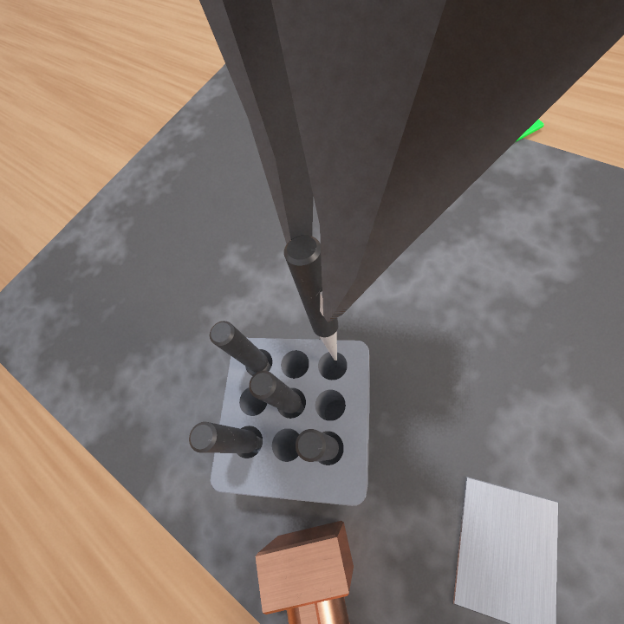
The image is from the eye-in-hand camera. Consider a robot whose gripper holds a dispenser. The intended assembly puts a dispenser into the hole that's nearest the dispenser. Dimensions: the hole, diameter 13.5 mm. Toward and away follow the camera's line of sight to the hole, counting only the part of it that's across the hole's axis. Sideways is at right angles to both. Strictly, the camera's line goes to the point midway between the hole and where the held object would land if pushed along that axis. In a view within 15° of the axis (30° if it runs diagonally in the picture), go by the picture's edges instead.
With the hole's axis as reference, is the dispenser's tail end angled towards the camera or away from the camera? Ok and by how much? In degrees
6° away
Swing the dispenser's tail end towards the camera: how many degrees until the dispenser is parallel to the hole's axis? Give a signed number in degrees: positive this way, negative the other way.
6
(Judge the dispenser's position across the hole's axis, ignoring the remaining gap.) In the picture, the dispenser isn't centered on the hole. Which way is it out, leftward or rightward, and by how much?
Rightward, 2.4 mm
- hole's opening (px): (332, 365)
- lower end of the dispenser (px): (335, 358)
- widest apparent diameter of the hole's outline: 29 px
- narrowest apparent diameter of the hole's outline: 28 px
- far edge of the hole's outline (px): (327, 352)
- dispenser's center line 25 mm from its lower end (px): (328, 335)
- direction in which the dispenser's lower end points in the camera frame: [0.15, 0.47, 0.87]
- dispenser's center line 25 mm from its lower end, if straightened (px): (328, 341)
